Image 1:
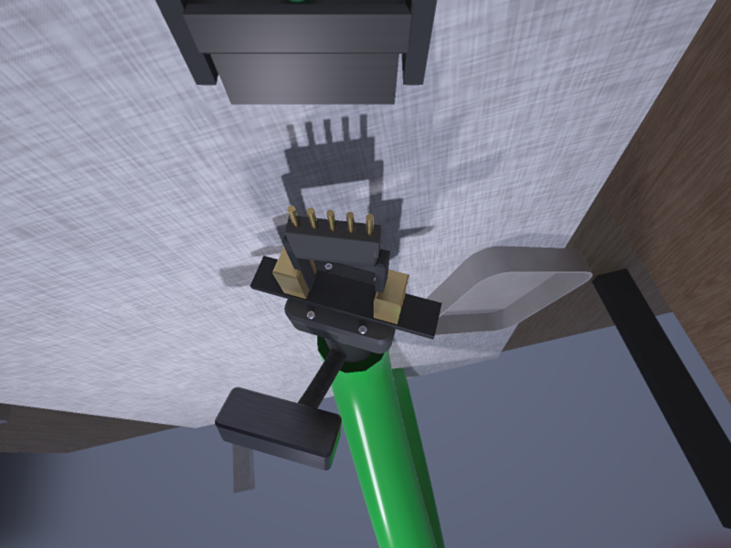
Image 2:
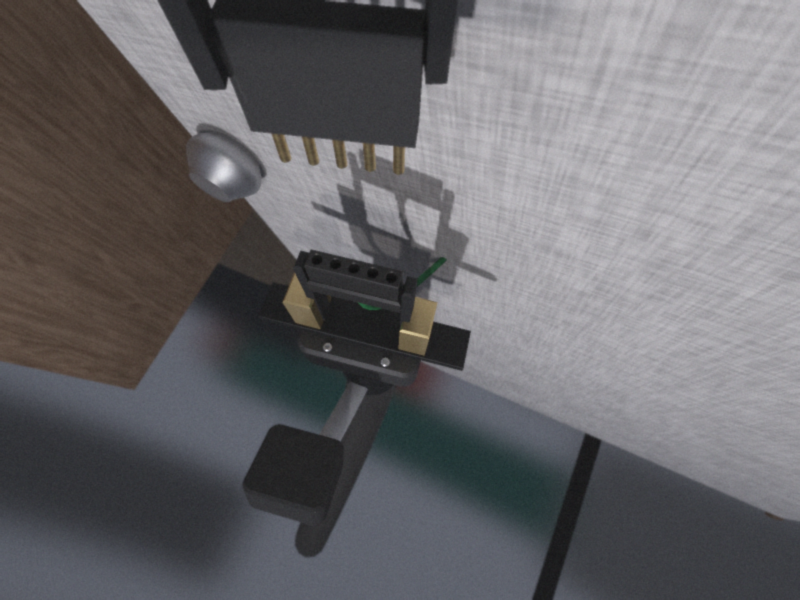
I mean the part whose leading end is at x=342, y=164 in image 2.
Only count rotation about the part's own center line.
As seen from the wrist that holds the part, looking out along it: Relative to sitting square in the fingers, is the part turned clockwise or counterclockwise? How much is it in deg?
9 degrees clockwise
